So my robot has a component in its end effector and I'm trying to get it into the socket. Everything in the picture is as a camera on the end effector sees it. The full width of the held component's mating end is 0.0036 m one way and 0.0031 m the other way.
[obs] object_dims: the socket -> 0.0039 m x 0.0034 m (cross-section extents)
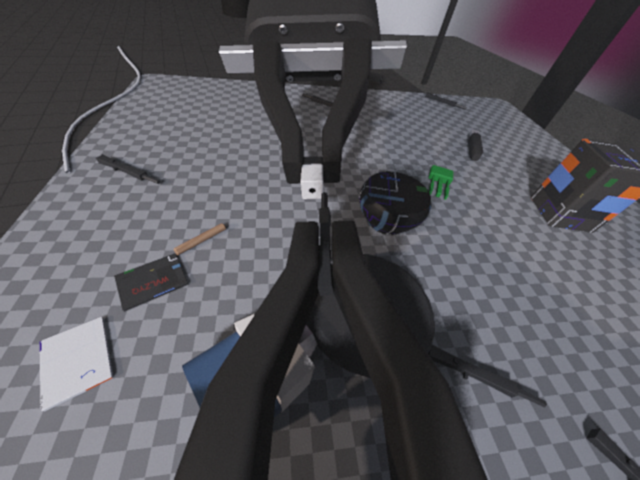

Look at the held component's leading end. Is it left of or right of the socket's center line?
Right
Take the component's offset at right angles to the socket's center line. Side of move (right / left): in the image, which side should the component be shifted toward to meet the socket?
Left
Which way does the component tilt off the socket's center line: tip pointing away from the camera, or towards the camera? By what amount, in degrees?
0°
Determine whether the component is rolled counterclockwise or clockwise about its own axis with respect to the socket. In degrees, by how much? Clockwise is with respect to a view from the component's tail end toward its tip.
Unclear from this view: probably between 23° clockwise and 18° counterclockwise. A closer look or another angle would help.
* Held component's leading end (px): (324, 194)
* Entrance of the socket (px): (312, 190)
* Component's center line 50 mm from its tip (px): (325, 277)
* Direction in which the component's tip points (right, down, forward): [0.00, -0.74, 0.67]
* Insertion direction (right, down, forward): [0.00, -0.74, 0.67]
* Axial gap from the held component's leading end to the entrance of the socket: 3 mm
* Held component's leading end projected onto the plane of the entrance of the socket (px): (324, 190)
